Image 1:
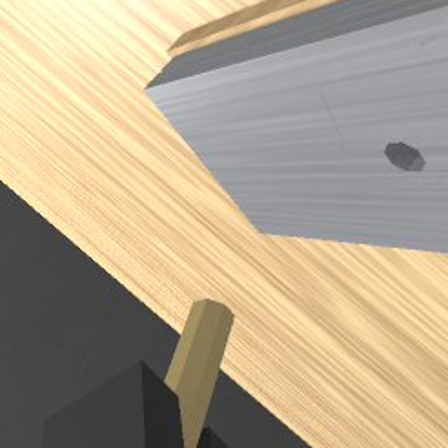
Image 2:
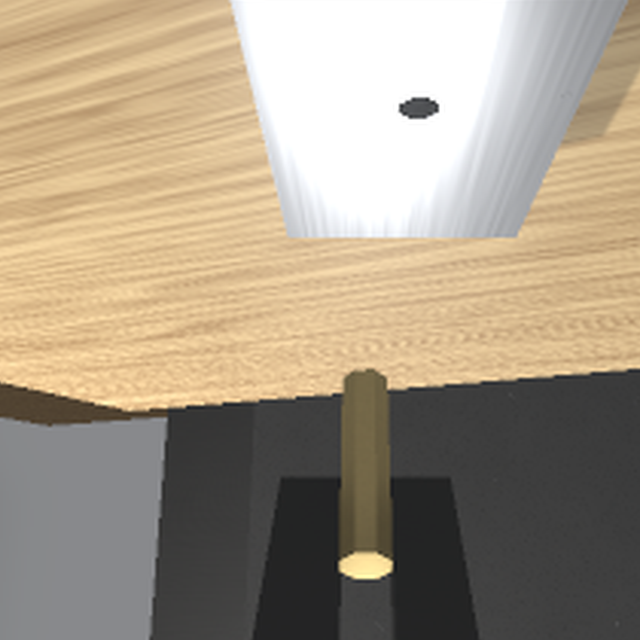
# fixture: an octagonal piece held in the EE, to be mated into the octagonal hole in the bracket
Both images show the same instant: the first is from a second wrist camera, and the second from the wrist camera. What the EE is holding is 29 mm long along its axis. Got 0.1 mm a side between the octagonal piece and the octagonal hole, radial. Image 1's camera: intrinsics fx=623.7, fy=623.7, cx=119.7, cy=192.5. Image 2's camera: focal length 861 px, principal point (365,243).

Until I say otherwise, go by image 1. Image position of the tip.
(212,313)
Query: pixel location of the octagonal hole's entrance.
(404,157)
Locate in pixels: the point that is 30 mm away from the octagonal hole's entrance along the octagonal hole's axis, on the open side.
(315,284)
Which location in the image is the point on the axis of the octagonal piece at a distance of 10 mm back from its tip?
(195,366)
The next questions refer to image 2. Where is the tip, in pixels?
(365,383)
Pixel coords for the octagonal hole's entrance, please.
(418,108)
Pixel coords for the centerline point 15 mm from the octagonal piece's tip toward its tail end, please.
(365,469)
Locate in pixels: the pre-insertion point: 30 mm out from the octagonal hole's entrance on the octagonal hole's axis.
(422,281)
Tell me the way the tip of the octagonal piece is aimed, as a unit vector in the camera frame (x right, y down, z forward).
[0.00, -0.69, 0.73]
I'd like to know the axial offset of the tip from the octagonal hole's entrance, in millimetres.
44.8 mm
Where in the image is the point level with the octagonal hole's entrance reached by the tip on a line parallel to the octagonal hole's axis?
(365,123)
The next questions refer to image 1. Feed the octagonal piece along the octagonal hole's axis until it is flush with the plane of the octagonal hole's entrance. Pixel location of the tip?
(356,122)
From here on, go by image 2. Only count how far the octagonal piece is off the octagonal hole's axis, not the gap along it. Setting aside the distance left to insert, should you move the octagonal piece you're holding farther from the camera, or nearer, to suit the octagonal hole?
Nearer
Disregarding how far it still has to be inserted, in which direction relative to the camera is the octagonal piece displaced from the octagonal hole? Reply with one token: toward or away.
away
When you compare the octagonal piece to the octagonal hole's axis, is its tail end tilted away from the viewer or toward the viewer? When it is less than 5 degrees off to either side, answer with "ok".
Toward
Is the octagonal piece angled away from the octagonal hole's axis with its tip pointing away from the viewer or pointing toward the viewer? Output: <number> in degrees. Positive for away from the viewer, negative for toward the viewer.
27
